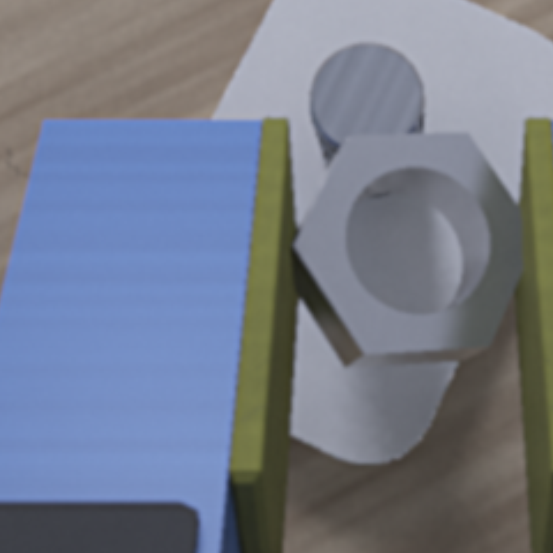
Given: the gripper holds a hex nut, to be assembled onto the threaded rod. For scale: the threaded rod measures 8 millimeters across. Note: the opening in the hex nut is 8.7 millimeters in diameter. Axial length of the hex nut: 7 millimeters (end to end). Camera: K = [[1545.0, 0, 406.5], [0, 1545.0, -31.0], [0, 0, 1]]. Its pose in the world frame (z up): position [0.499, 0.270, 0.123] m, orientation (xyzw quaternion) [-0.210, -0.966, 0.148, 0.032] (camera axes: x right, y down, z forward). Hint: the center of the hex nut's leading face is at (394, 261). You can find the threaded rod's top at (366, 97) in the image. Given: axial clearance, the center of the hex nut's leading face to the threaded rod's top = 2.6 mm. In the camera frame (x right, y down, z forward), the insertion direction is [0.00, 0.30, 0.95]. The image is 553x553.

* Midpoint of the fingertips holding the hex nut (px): (406, 199)
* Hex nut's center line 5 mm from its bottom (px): (411, 245)
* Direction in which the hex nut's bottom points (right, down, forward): [-0.21, 0.36, 0.91]
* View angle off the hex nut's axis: 16°
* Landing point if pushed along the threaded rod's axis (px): (395, 265)
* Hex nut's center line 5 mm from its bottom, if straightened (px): (394, 251)

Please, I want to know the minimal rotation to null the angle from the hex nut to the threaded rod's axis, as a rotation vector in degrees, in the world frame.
[1, 13, 0]

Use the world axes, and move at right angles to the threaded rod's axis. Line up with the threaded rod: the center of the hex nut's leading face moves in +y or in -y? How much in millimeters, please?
-y, 10.9 mm

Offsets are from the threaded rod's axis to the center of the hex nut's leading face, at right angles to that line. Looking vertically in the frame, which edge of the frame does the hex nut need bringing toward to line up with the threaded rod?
The top edge

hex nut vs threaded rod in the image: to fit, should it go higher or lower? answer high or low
high

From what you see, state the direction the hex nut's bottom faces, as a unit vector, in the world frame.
[0.22, -0.02, -0.98]

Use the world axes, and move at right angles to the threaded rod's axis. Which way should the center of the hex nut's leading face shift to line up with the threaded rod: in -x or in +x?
-x

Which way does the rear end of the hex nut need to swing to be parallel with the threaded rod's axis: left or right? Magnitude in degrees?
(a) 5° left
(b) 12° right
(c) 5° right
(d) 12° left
d

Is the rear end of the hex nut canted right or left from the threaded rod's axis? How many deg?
Right, 12°

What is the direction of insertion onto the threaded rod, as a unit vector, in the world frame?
[0.00, 0.00, -1.00]

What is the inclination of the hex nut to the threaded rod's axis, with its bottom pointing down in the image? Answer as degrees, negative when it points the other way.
4

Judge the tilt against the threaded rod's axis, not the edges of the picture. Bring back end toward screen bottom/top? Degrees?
Toward screen bottom, 4°
